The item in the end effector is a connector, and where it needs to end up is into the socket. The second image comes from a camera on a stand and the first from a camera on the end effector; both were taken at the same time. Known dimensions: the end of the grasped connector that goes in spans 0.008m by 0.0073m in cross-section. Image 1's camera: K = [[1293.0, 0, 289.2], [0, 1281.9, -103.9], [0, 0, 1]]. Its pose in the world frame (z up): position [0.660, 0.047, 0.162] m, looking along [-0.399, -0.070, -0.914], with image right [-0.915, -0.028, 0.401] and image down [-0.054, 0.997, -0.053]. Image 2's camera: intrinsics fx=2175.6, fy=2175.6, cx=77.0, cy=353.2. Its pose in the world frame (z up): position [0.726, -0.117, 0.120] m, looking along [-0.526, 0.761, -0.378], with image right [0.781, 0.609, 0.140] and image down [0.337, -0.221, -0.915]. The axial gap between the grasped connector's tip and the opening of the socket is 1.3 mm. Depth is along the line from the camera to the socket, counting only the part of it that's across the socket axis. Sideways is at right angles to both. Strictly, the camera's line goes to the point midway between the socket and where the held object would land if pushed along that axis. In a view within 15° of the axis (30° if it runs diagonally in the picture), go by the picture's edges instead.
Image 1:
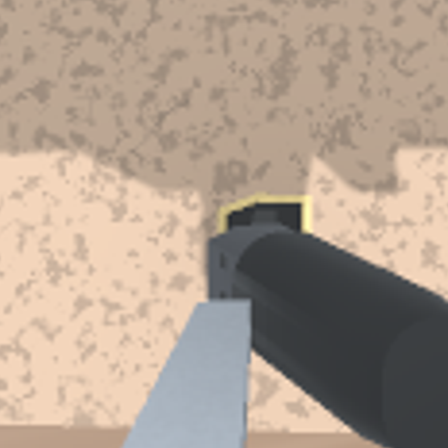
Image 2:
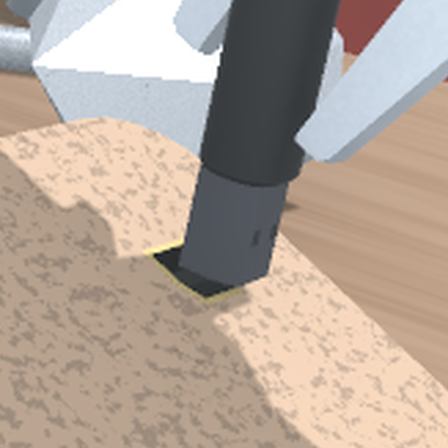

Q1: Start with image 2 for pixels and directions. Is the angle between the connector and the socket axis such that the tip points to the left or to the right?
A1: right
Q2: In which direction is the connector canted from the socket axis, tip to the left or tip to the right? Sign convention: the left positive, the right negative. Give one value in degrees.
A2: -19
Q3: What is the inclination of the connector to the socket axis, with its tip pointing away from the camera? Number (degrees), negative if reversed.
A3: -7
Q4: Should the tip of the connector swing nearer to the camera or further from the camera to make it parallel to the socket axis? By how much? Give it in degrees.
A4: further, 7 degrees
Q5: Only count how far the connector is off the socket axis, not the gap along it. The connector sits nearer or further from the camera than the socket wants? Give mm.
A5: Further, 1.0 mm.
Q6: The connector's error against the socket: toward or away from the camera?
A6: Away
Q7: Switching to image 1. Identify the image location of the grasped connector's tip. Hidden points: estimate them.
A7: (241, 265)
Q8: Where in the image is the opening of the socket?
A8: (263, 243)
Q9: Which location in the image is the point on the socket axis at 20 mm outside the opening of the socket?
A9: (261, 291)
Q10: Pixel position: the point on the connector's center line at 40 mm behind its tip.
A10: (421, 377)
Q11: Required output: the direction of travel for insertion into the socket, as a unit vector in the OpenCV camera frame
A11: [-0.01, 0.07, 1.00]
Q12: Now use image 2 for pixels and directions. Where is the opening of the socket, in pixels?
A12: (196, 270)
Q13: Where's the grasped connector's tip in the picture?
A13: (225, 270)
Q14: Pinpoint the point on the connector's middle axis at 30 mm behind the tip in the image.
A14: (285, 6)
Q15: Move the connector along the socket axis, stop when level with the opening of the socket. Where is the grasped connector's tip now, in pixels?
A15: (220, 279)
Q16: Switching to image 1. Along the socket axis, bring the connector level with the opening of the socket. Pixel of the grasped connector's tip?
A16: (242, 263)
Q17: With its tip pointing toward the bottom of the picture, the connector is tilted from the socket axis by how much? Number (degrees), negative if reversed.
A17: 0
